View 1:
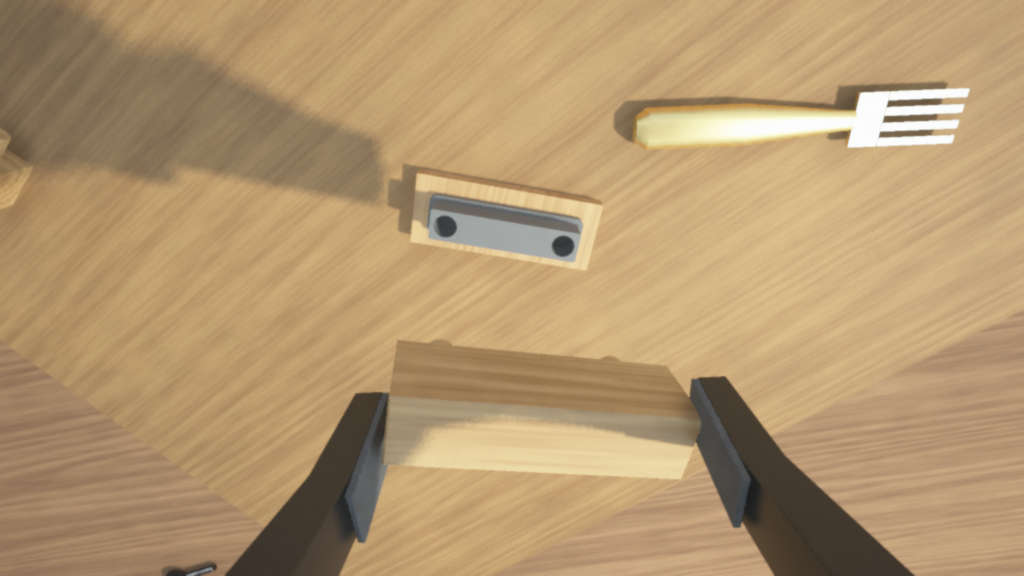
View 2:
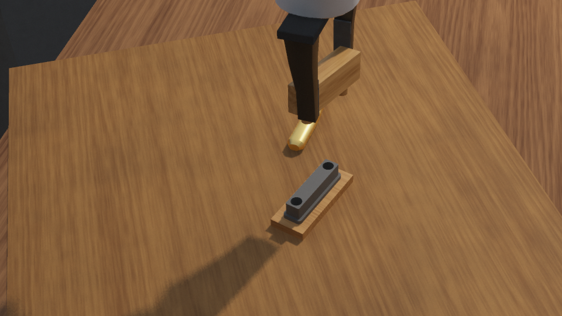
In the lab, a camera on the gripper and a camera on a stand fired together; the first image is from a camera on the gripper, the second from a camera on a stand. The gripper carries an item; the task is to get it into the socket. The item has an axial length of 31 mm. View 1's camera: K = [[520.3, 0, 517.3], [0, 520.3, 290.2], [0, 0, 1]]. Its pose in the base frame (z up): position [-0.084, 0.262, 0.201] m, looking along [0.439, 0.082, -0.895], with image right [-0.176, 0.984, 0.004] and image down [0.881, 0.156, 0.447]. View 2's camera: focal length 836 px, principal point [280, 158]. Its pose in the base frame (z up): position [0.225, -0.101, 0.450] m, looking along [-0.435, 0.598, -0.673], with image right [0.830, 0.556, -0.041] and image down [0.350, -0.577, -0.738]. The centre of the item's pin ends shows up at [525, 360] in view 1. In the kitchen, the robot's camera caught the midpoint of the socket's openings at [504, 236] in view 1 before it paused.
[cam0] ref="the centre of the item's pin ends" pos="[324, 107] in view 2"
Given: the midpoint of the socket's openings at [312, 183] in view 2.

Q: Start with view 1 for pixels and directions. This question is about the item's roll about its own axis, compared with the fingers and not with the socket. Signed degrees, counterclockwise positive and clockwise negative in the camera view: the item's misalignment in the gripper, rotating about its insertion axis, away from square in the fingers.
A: -14°
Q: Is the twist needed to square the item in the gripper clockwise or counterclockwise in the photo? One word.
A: counterclockwise
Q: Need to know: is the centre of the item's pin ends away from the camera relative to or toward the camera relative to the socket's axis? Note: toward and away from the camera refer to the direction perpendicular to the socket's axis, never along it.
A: Away
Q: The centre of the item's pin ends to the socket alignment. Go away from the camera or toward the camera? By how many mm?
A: Toward, 7.5 mm
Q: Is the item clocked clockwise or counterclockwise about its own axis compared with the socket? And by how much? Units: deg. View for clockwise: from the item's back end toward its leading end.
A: Clockwise, 1 deg
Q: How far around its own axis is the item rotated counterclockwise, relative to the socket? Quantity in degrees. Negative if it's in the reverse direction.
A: -1
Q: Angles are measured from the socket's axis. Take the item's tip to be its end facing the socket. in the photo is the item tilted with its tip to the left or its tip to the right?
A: left
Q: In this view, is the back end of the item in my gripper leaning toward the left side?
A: No
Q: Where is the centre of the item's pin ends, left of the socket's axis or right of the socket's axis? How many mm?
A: Right, 6.7 mm
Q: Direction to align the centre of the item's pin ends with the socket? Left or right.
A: Left
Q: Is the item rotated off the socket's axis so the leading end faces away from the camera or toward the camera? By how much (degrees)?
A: Away, 2 deg
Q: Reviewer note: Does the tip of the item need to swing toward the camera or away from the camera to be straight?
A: The tip needs to swing 2° toward the camera.
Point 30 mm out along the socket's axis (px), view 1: [502, 270]
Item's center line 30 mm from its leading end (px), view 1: [547, 439]
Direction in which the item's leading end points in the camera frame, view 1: [-0.13, -0.42, 0.90]
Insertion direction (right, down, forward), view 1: [0.00, -0.45, 0.89]
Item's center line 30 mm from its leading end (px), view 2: [325, 68]
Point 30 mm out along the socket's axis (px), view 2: [311, 153]
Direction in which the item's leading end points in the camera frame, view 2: [0.02, 0.82, 0.57]
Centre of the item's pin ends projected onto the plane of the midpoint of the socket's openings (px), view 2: [325, 180]
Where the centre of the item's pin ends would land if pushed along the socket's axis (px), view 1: [522, 255]
